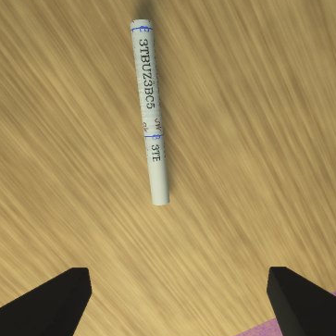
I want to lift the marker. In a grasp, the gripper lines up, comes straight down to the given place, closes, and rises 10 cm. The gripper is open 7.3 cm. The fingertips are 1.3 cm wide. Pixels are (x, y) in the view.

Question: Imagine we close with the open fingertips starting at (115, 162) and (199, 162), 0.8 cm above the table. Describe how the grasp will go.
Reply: It's held firmly, and lifts cleanly.
